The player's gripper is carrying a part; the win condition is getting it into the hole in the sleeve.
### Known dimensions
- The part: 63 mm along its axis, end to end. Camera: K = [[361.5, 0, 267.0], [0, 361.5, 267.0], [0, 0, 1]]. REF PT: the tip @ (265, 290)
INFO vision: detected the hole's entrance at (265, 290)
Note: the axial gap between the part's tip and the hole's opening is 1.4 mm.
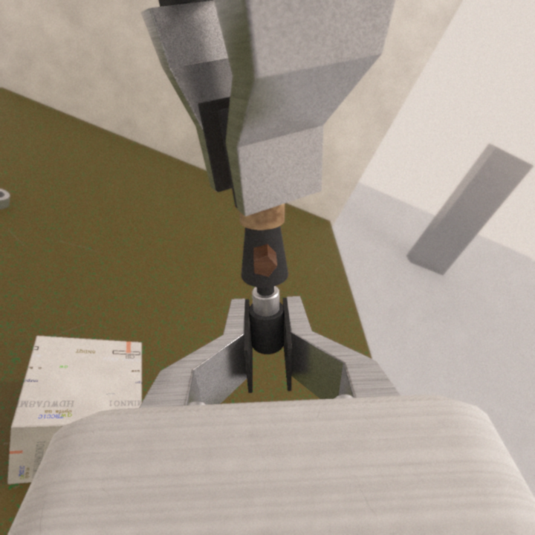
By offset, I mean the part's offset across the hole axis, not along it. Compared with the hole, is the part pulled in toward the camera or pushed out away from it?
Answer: Pulled in

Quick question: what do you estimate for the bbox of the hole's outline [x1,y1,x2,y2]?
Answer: [256, 285, 274, 295]

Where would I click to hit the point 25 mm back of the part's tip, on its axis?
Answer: (262, 221)

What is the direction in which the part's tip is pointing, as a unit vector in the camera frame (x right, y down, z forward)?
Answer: [0.03, 0.85, 0.52]

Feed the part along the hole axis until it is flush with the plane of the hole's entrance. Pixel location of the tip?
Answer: (265, 293)

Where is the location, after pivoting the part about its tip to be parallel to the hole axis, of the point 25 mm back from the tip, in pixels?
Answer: (262, 221)
